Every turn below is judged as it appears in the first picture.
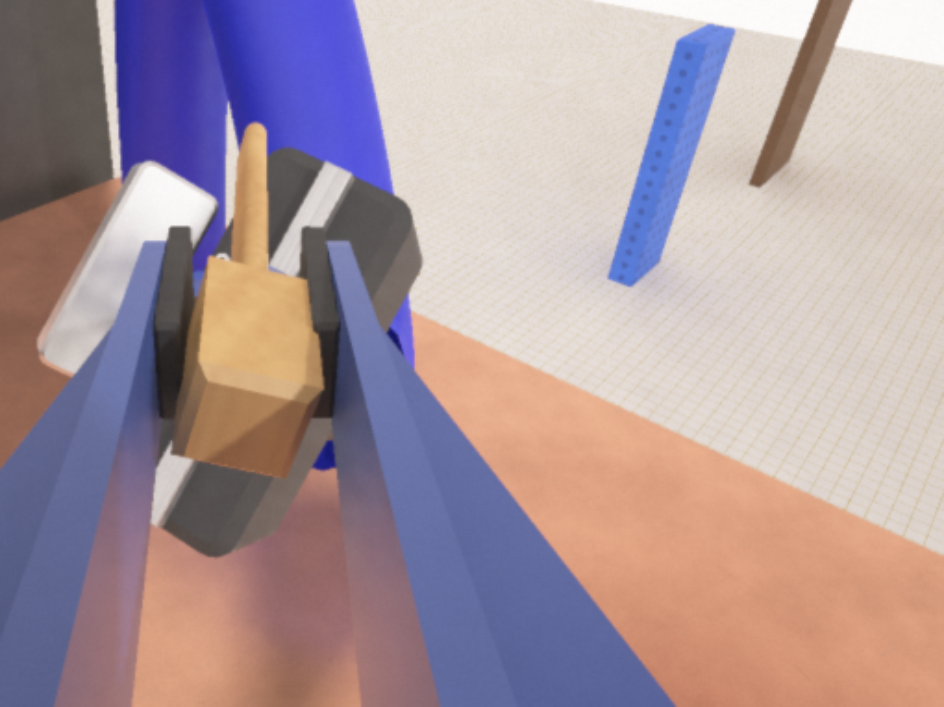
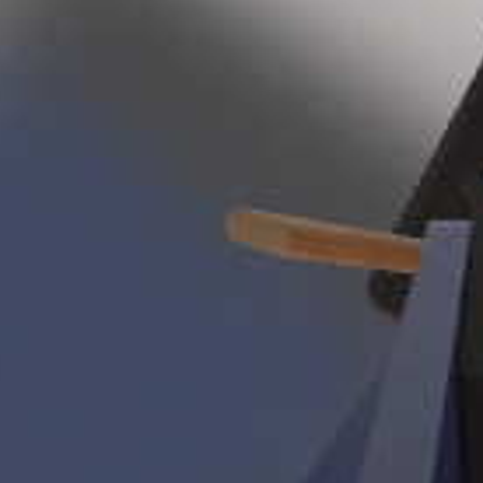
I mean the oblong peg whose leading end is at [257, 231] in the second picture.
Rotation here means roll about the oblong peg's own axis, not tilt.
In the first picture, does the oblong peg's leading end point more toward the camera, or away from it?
Away

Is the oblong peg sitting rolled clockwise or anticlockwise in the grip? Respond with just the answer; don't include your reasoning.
Clockwise
